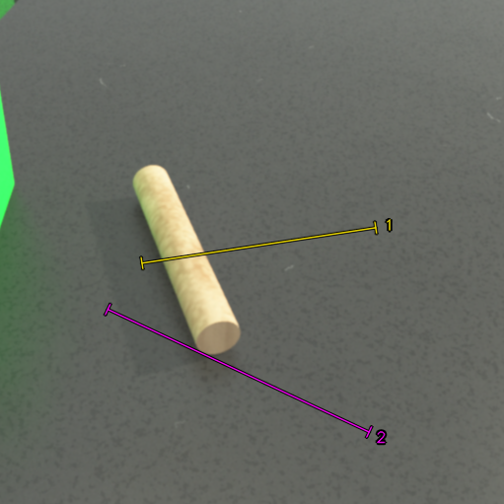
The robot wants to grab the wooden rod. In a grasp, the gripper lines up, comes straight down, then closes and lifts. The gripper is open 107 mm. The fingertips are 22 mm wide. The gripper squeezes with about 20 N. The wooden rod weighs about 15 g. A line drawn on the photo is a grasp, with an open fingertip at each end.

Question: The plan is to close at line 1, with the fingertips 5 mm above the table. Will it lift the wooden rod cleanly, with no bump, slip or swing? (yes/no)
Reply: yes
